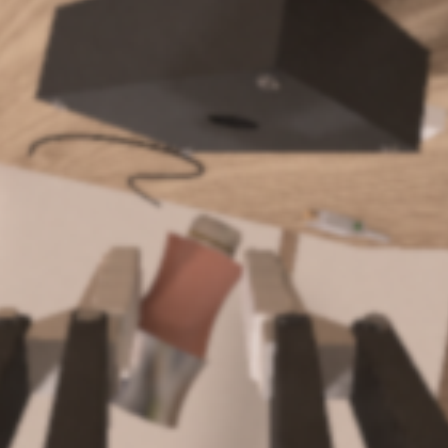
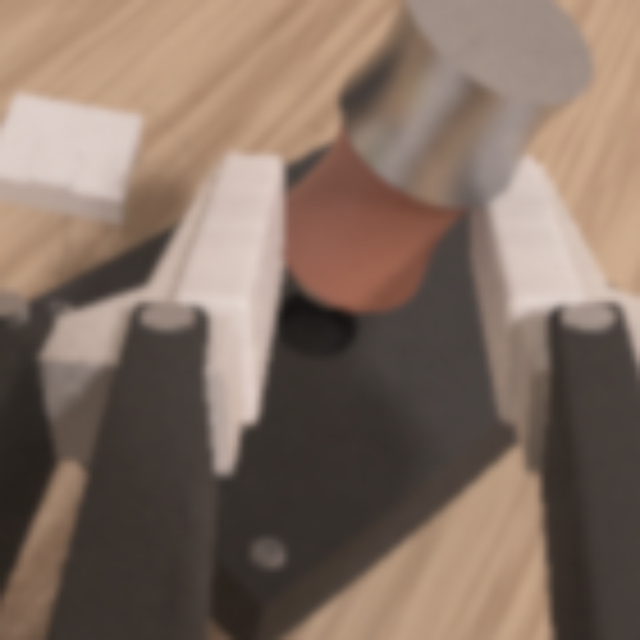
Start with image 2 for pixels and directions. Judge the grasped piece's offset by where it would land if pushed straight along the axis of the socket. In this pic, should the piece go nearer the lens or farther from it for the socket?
Farther

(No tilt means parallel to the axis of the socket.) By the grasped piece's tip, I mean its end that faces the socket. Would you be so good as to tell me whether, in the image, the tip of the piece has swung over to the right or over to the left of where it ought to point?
It has swung 15° over to the left.
